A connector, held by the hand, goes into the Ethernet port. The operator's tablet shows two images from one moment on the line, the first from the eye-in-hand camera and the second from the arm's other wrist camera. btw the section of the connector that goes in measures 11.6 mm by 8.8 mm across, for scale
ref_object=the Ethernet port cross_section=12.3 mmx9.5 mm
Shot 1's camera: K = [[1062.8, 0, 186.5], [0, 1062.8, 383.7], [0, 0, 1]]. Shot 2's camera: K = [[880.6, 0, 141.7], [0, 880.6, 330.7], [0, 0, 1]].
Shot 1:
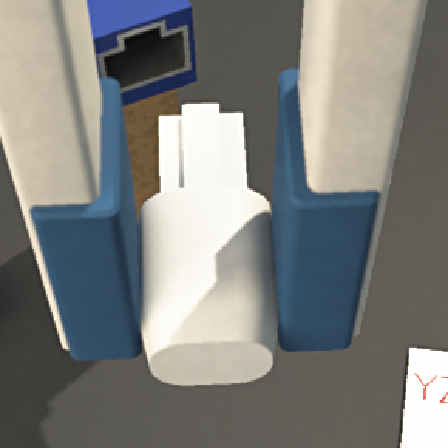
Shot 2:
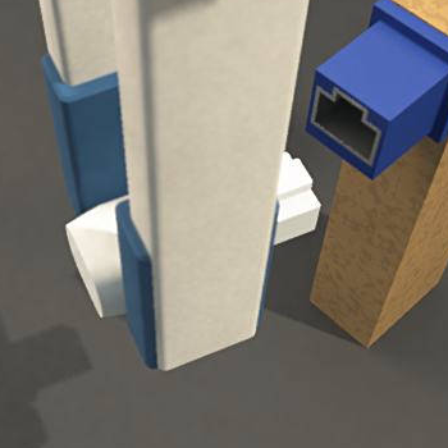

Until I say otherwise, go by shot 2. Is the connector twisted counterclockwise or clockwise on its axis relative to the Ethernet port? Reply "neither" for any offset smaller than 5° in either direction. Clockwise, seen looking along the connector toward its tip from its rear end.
neither
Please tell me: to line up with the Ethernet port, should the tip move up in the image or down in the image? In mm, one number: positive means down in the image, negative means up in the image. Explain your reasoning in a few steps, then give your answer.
Tip at (301, 190), Ethernet port at (344, 126)
Gap along the axis ≈ 13.6 mm
Pushed straight in, it lands at (357, 144)
Its miss has a component of 22.5 px down in the image
Scale that way ≈ 5.98 px/mm
Offset = 22.5 / 5.98 = 3.8 mm
=> -3.8
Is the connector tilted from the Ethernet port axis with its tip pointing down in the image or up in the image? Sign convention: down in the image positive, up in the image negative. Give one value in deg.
18
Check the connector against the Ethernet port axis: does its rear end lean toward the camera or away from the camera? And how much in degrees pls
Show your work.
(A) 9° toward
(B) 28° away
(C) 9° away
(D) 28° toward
If it were straight, the connector would be seen about 60° from end-on
It's seen about 69° from end-on
Its rear end leans 69 - 60 = 9° away from the camera, so its tip points toward the camera
=> C
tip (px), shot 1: (201, 129)
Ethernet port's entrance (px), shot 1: (145, 61)
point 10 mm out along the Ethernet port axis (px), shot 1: (169, 109)
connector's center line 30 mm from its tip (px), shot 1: (208, 309)
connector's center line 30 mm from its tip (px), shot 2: (131, 253)
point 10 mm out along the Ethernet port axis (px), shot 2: (303, 159)
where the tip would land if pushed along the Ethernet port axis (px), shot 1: (167, 64)
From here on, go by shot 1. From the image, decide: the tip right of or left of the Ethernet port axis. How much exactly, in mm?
right, 2.7 mm
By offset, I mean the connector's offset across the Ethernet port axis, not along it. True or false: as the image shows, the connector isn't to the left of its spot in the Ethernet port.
True
